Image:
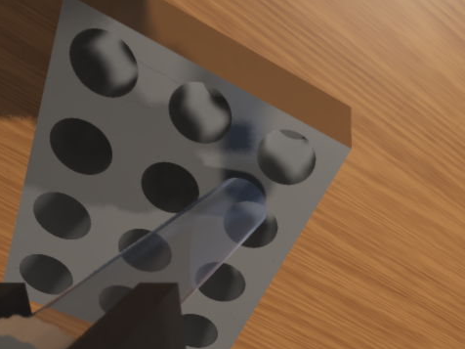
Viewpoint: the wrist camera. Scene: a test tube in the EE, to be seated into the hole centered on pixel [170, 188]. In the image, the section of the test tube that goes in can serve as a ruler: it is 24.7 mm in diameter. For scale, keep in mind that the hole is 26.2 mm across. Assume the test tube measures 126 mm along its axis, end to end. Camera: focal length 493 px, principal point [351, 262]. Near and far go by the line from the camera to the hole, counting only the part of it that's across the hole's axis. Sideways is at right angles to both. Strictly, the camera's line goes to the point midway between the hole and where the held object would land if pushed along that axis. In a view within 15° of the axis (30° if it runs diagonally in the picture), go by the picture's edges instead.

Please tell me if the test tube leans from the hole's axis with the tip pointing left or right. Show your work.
Tip at [241, 204]
50 mm back along its center line: [186, 250]
If it were straight, that would be at [217, 269]
The difference has a component of 35.6 px left
At about 2.86 px/mm, that's 35.6 / 2.86 = 12.4 mm
Its back end leans asin(12.4 / 50) = 14° that way, so its tip points right
Answer: Right
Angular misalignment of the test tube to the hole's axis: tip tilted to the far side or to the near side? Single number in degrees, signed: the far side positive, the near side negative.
1
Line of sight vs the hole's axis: 33°
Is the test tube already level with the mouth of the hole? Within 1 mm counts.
No
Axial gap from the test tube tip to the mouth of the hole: 9.7 mm
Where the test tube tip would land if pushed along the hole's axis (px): [245, 193]
